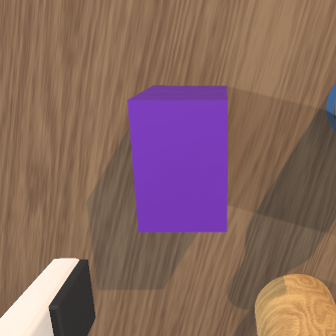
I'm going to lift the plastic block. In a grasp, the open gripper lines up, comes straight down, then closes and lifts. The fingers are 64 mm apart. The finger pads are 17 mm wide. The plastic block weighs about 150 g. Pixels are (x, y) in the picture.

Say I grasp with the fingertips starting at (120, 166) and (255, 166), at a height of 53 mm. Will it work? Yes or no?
Yes
